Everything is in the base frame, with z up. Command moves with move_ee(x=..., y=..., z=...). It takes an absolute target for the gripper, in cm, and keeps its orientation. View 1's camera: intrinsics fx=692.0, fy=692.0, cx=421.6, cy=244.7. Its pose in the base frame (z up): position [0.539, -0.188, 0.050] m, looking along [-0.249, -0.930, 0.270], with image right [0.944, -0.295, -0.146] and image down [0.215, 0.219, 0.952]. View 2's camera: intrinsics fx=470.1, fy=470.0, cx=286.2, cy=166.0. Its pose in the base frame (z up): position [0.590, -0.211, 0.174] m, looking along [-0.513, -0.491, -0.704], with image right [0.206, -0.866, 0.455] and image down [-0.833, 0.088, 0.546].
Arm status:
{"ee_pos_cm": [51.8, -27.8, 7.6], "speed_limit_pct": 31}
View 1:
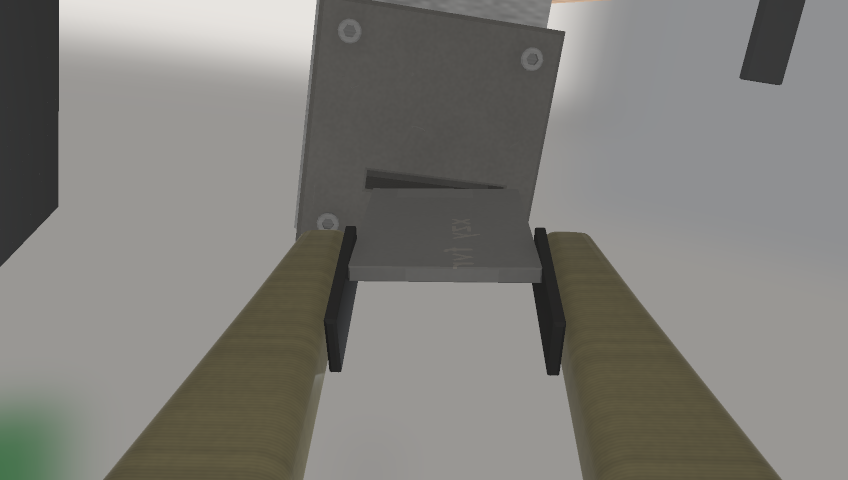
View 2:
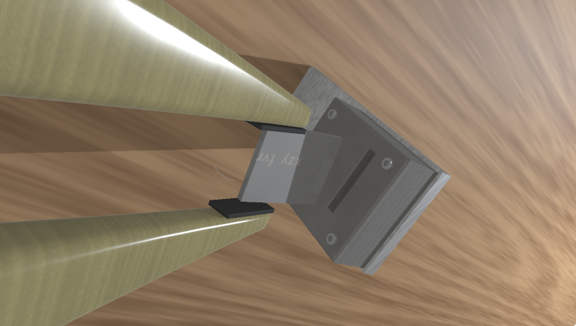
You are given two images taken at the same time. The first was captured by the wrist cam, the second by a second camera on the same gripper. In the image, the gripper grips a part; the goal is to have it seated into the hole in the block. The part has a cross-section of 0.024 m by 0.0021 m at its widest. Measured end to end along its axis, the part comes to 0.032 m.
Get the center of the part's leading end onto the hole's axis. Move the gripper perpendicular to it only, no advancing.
move_ee(x=51.8, y=-27.8, z=7.7)

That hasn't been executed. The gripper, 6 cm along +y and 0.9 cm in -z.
move_ee(x=51.8, y=-21.8, z=6.7)
